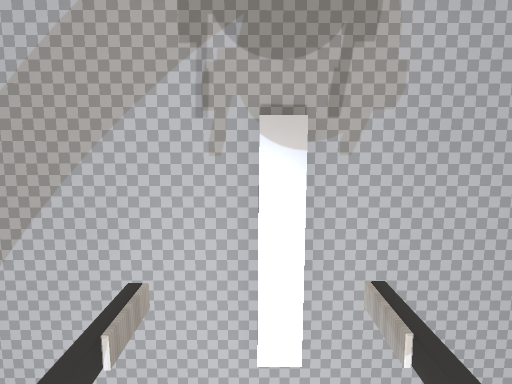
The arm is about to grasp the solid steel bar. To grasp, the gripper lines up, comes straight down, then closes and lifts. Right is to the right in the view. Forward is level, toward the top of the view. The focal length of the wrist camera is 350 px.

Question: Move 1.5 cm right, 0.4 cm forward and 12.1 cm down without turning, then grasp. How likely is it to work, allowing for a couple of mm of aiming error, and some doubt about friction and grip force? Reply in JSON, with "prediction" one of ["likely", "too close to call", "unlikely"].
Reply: {"prediction": "too close to call"}
